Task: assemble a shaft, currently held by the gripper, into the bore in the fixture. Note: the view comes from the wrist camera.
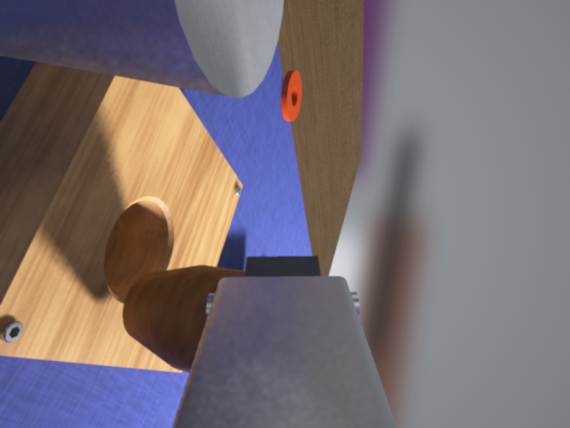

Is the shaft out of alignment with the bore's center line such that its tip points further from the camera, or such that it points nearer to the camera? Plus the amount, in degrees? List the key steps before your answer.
Tip at (148, 305)
20 mm back along its center line: (199, 317)
If it were straight, that would be at (204, 320)
The difference has a component of 4.8 px nearer to the camera
At about 1.41 px/mm, that's 4.8 / 1.41 = 3.4 mm
Its back end leans asin(3.4 / 20) = 10° that way, so its tip points further from the camera
Answer: further, 10°
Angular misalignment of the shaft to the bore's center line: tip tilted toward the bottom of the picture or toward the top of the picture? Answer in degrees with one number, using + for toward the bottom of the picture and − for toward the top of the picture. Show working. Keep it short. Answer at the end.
Tip at (148, 305)
20 mm back along its center line: (199, 317)
If it were straight, that would be at (204, 320)
The difference has a component of 2.8 px toward the top of the picture
At about 3.44 px/mm, that's 2.8 / 3.44 = 0.8 mm
Its back end leans asin(0.8 / 20) = 2° that way, so its tip points toward the bottom of the picture
Answer: +2
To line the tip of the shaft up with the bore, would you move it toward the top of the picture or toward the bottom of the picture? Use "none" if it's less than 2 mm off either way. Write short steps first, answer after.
Tip at (148, 305), bore at (143, 250)
Gap along the axis ≈ 8.5 mm
Pushed straight in, it lands at (126, 300)
Its miss has a component of 52.7 px toward the bottom of the picture
Scale that way ≈ 3.1 px/mm
Offset = 52.7 / 3.1 = 17.0 mm
Answer: up
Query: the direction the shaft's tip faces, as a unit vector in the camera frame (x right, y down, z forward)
[-0.90, -0.07, 0.43]
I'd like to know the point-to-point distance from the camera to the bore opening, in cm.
14.5 cm
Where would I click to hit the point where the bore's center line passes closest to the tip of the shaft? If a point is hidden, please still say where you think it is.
(165, 254)
